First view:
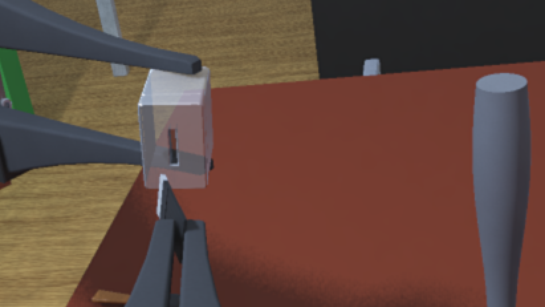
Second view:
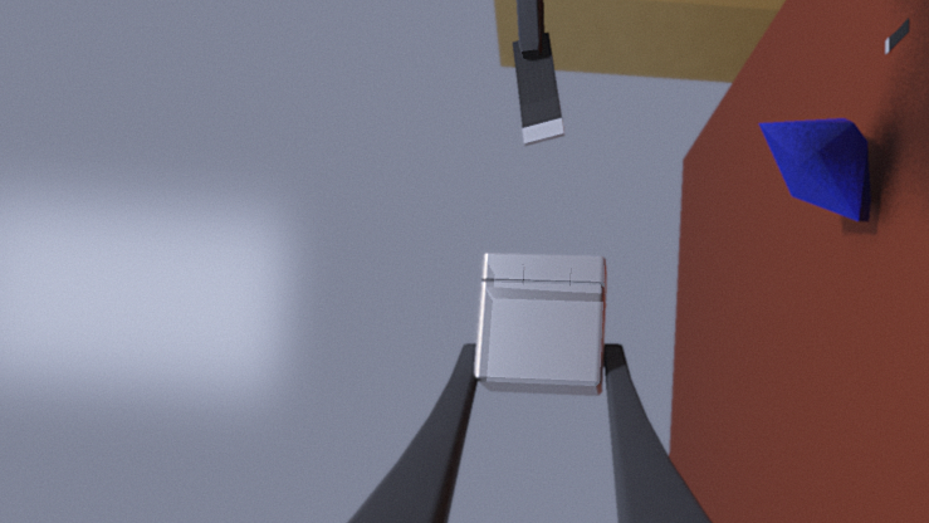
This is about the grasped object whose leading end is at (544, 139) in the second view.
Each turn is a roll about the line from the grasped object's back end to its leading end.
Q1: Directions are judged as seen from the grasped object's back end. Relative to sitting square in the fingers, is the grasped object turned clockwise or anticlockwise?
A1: Clockwise
